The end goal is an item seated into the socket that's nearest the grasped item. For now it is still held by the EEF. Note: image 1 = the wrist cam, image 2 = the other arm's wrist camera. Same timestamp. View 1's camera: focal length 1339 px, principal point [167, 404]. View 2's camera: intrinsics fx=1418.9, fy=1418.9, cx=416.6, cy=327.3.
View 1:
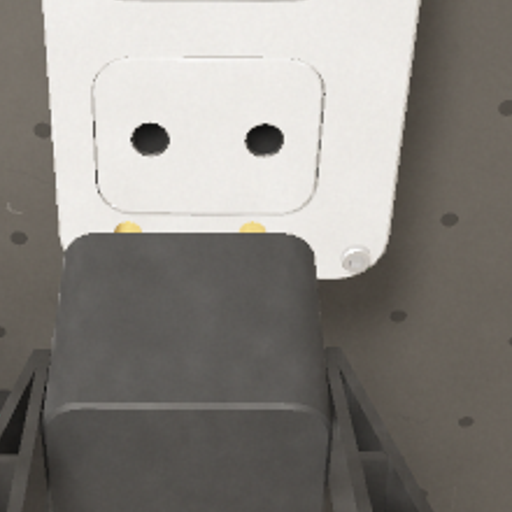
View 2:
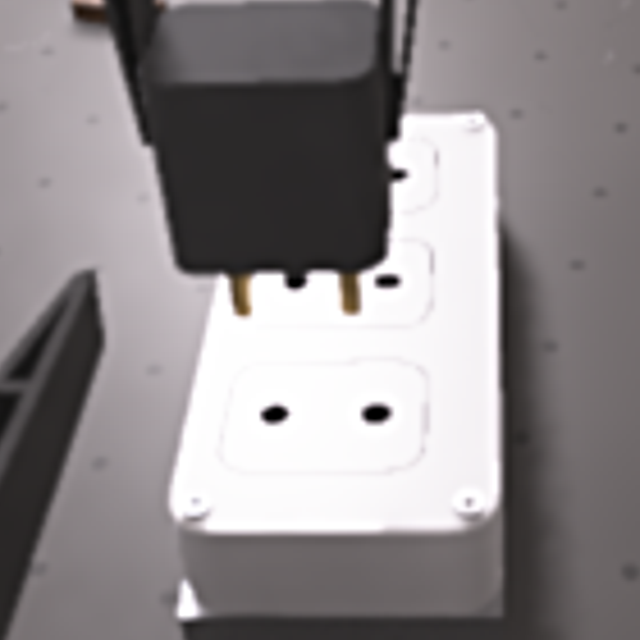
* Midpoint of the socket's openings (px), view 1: [207, 140]
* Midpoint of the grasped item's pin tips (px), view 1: [190, 231]
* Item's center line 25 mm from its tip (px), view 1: [188, 336]
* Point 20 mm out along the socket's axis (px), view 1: [207, 209]
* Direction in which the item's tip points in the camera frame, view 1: [0.02, -0.68, 0.73]
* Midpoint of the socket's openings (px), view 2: [325, 414]
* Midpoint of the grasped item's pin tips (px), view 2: [297, 313]
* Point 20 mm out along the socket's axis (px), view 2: [315, 331]
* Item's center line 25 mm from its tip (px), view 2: [282, 194]
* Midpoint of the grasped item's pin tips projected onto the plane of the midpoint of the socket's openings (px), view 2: [311, 417]
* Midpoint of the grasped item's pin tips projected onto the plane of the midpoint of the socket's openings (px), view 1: [191, 144]

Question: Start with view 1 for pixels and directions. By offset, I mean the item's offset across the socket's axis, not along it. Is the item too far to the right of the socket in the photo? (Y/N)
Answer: N

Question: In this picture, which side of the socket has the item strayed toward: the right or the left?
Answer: It has strayed toward the left.

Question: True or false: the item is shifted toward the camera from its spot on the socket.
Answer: False

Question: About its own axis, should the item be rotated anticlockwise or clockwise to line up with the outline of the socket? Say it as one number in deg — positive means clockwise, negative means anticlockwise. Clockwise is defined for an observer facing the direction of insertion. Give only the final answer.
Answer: 0

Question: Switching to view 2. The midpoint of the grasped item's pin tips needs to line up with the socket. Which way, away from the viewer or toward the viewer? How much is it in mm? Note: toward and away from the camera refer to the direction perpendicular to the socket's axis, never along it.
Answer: 0 mm

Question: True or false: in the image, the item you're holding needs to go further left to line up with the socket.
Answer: False

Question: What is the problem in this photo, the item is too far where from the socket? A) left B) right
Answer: A
